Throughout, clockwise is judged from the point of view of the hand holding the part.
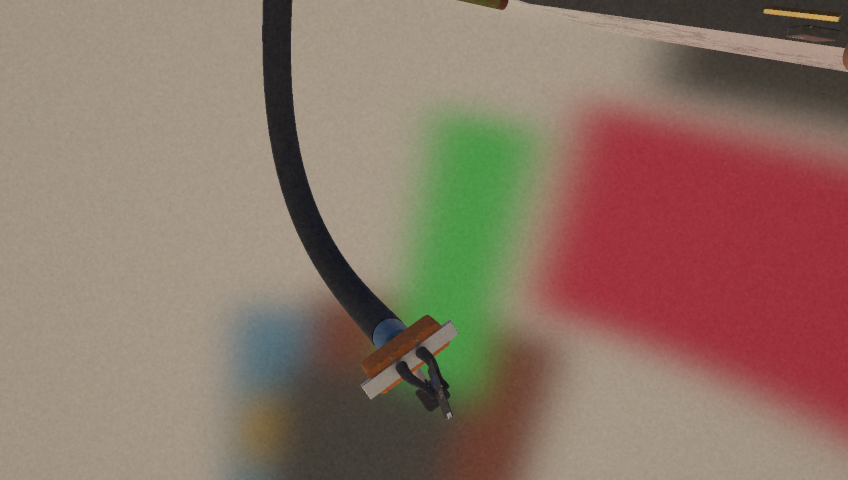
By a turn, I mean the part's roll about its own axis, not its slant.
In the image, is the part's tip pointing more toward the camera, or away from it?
Toward
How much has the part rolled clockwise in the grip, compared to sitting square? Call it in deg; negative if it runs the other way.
-16
